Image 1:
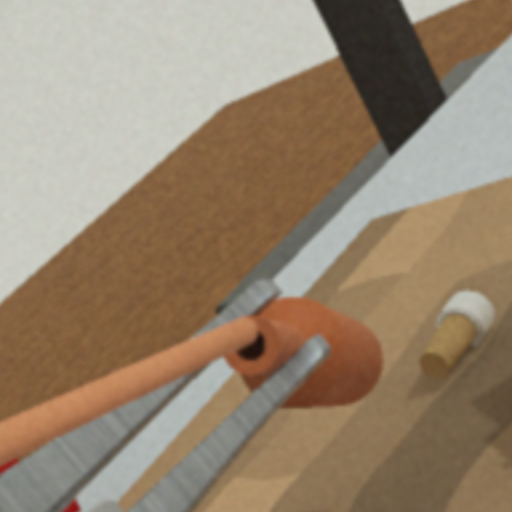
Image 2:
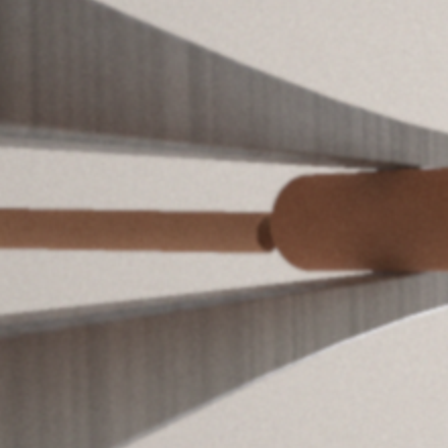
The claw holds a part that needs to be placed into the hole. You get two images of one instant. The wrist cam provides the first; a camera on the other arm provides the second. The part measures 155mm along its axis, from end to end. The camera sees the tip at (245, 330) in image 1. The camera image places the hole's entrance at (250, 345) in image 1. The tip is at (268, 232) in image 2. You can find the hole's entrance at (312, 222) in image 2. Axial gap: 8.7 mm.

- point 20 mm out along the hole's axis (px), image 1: (225, 340)
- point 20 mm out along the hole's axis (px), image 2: (180, 226)
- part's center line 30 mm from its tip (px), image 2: (19, 228)
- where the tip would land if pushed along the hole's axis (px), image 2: (327, 231)
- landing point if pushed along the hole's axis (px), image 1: (254, 333)
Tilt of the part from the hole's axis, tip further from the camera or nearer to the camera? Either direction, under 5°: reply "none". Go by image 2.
further
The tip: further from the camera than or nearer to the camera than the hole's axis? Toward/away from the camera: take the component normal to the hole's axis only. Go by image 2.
further
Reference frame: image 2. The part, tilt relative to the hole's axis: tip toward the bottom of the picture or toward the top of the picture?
down
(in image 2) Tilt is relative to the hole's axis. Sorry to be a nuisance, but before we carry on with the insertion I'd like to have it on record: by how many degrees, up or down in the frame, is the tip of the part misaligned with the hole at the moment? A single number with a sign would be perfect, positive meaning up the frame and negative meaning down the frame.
-2°
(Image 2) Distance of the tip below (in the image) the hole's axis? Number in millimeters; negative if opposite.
1.0
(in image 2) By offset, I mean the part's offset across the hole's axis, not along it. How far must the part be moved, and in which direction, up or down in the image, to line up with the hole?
1.0 mm up
